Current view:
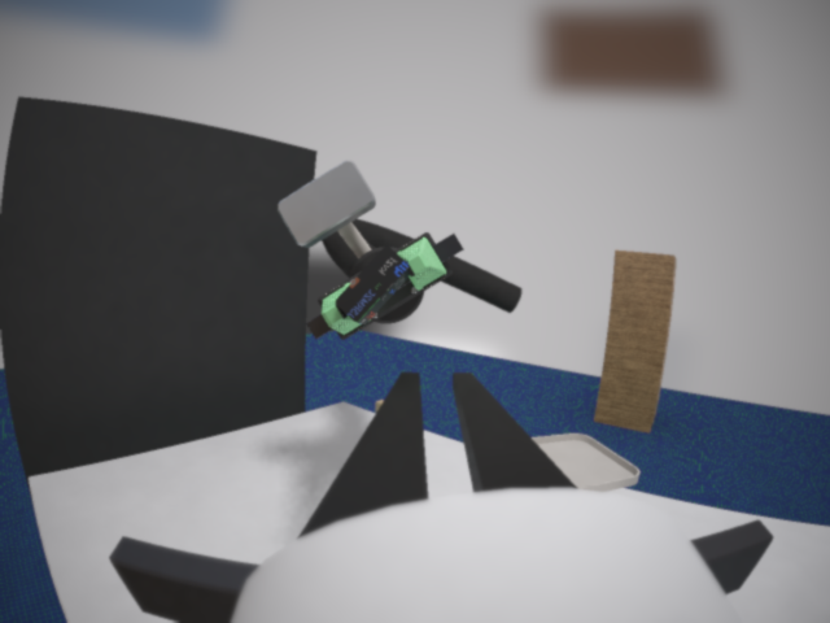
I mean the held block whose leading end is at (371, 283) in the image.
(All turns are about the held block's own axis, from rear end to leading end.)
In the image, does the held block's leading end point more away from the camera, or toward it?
Toward

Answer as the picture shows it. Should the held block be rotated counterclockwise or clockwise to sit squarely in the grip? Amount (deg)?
Clockwise, 17°

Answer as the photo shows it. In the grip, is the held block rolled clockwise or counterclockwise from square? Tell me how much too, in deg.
Counterclockwise, 17°
